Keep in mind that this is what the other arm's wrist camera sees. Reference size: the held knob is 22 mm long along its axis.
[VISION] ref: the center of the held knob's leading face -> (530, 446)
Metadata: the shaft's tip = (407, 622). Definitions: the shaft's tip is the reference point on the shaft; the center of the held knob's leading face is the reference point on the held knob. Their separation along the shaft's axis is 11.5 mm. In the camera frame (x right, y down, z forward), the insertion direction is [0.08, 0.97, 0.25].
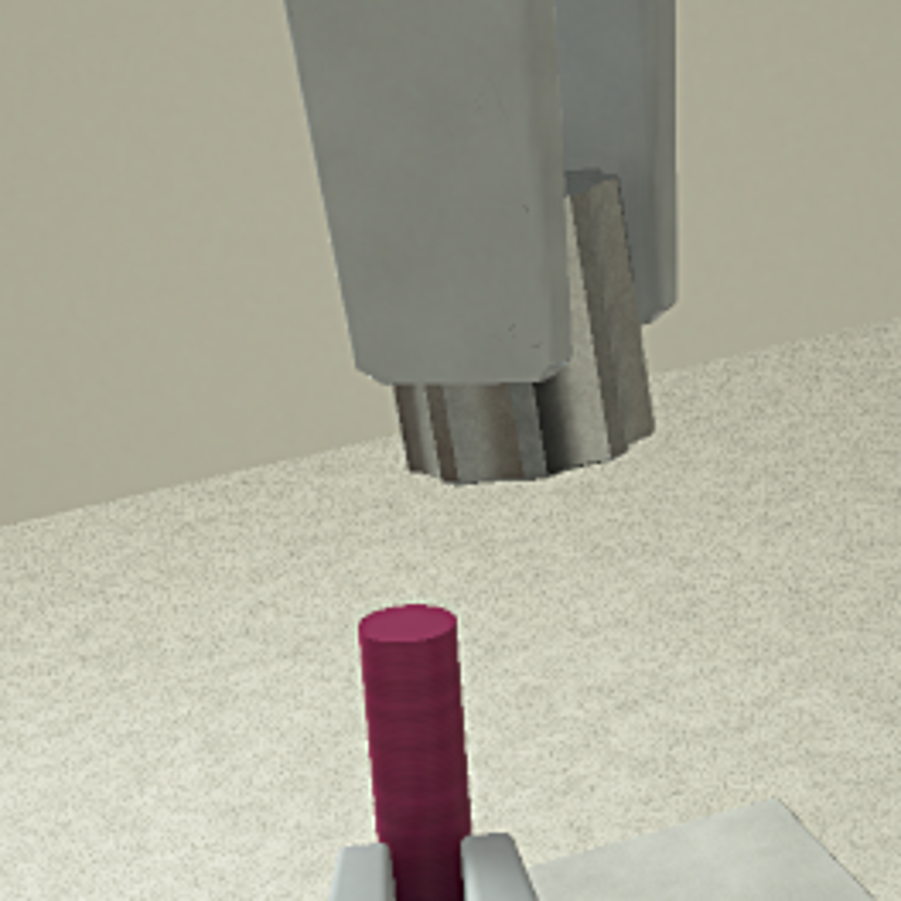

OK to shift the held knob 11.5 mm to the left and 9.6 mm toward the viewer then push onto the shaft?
No. Tilt the held knob's back end 5° to the right, pivoting on its leading end. Then make that move, and push it straight on.
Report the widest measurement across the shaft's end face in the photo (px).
99 px
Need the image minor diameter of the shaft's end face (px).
37 px
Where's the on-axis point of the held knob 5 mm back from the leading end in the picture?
(521, 391)
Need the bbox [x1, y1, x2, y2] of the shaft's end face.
[358, 604, 456, 642]
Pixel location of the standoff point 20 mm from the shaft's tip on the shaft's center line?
(387, 390)
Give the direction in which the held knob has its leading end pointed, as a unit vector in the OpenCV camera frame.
[0.17, 0.96, 0.22]
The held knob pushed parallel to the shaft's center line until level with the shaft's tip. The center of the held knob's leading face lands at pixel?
(538, 572)
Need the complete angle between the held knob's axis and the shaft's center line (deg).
6°
